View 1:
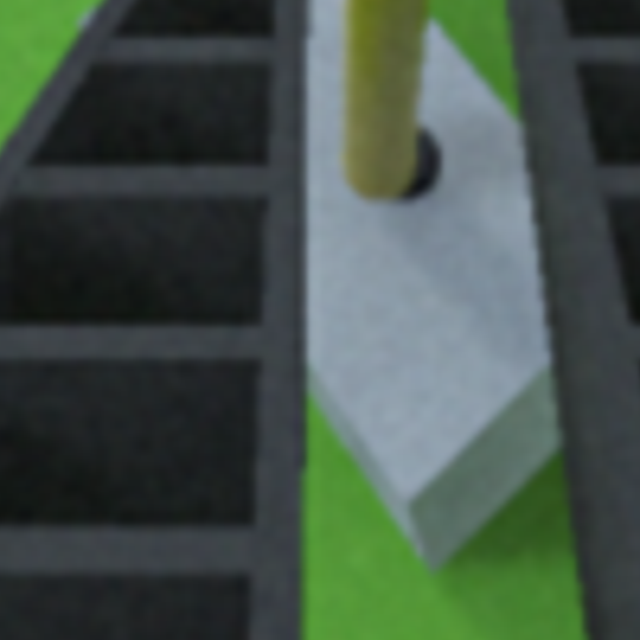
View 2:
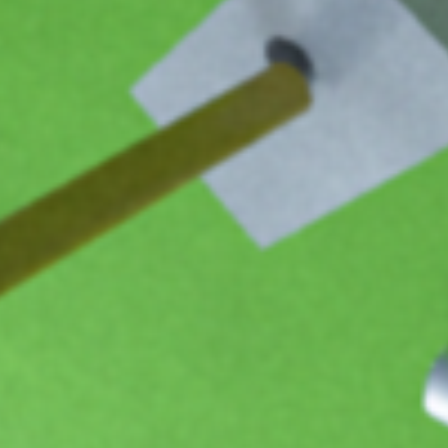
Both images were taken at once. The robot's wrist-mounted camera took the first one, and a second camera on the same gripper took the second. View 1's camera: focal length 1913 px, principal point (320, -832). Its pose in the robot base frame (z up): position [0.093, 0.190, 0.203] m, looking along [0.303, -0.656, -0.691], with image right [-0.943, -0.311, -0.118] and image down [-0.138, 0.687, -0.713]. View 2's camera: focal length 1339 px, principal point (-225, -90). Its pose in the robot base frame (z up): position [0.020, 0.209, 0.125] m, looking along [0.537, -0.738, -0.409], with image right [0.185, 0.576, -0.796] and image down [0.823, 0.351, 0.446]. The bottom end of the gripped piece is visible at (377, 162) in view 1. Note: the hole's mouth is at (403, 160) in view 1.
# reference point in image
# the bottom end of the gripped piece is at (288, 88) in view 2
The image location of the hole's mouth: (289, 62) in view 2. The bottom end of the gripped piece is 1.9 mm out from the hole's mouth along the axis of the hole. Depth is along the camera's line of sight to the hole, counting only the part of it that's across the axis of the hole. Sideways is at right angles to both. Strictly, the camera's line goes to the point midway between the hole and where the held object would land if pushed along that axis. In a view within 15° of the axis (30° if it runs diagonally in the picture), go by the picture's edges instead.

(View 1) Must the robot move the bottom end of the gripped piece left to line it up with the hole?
No
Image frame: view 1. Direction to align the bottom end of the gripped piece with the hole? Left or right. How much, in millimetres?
2.2 mm right
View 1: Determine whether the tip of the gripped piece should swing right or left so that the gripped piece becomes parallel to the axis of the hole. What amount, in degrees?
6.7 degrees right
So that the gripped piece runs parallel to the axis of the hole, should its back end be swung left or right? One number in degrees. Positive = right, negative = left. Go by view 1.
-6.7
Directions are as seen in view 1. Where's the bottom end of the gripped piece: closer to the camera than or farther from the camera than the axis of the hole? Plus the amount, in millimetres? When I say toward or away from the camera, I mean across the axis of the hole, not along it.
0.2 mm closer
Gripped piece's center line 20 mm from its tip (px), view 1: (382, 69)
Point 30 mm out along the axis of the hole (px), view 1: (368, 20)
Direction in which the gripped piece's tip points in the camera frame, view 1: [0.00, 0.72, 0.69]
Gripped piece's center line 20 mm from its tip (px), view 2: (159, 164)
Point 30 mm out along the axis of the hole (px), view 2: (100, 208)
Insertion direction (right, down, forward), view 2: [0.80, -0.45, 0.41]
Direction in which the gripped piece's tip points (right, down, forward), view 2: [0.84, -0.34, 0.43]
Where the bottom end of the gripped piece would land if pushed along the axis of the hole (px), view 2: (299, 80)
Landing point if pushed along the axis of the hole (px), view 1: (379, 170)
